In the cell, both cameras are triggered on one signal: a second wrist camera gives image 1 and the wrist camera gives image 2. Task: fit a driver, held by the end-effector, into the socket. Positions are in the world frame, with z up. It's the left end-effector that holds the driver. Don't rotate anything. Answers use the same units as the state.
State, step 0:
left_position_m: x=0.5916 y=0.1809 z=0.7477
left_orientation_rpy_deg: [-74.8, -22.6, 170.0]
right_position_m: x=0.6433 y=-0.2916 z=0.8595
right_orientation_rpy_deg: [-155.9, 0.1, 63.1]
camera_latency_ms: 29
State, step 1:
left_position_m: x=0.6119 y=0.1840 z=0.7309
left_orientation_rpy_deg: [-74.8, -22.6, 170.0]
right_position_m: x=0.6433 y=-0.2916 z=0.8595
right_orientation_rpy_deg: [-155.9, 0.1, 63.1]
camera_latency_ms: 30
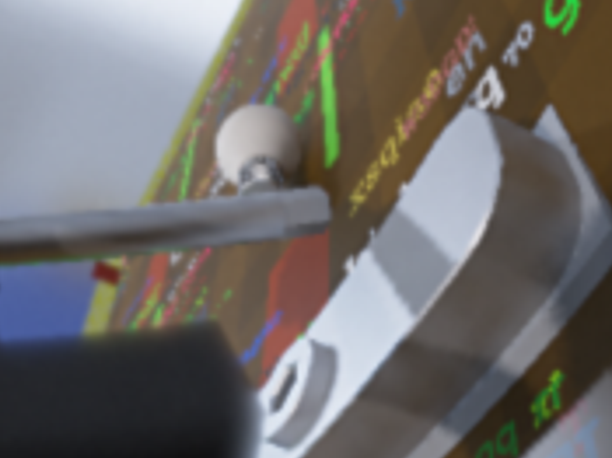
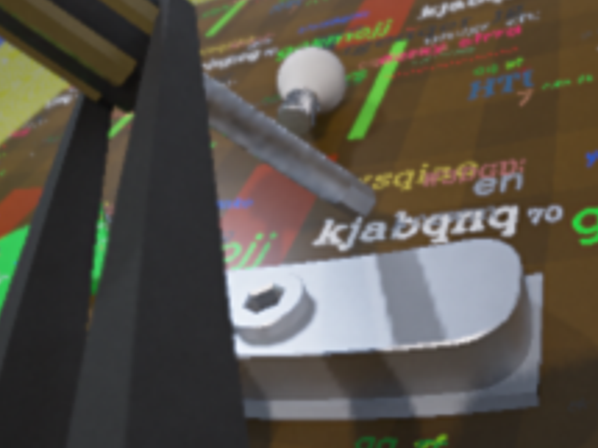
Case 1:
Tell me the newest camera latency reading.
30 ms
